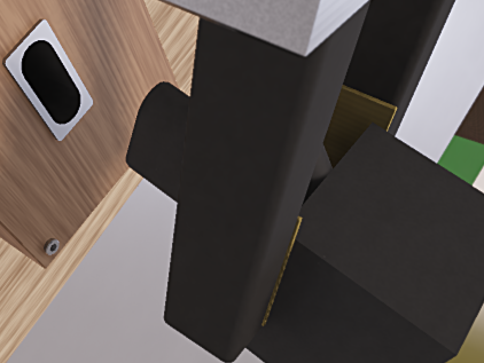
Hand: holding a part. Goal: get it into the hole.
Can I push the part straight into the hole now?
Not yet. Swing the part's rear end 11° up in the image and 19° toward the camera, pivoting on its tip. Twist it 21° counterclockwise, as seen from its rear end. Shift the part 3.3 mm toward the camera. Then slide it straight in.
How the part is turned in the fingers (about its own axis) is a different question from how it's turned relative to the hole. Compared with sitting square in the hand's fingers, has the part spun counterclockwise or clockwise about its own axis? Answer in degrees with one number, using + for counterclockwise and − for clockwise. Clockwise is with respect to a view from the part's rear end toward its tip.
0
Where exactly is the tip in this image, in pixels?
(144, 124)
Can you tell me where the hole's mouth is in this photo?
(52, 84)
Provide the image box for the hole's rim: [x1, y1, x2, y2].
[21, 39, 80, 124]
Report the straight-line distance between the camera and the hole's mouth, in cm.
14.9 cm
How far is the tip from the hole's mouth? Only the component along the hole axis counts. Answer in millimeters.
26.7 mm
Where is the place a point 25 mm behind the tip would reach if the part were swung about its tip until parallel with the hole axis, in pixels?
(242, 166)
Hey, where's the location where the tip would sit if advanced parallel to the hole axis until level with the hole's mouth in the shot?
(62, 88)
